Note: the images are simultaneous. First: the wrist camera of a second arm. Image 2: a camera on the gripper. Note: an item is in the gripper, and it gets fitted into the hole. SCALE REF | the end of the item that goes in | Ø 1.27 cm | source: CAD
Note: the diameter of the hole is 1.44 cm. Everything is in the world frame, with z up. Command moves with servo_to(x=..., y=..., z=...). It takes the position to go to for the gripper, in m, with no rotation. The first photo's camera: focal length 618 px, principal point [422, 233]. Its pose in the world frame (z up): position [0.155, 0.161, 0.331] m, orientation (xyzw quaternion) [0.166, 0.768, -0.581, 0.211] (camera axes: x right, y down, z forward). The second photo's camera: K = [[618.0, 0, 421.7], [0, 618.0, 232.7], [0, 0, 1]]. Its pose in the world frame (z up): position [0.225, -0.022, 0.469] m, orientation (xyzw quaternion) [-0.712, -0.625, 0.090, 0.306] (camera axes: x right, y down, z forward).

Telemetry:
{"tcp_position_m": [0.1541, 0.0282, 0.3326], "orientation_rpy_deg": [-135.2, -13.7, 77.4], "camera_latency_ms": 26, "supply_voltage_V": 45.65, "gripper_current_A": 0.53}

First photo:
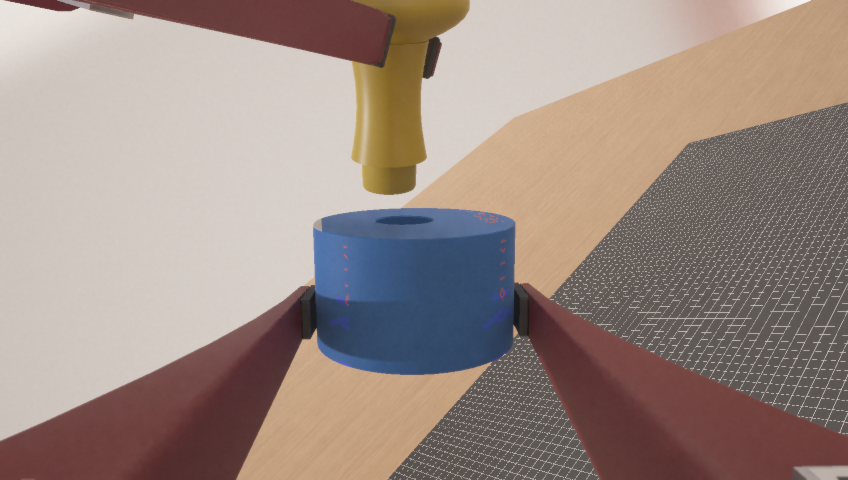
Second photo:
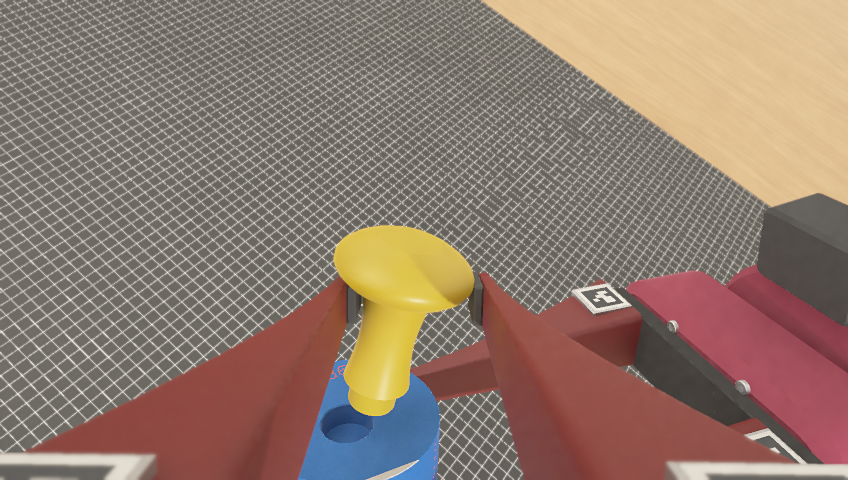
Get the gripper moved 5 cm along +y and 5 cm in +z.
servo_to(x=0.1541, y=0.0782, z=0.3826)

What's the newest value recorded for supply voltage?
45.65 V
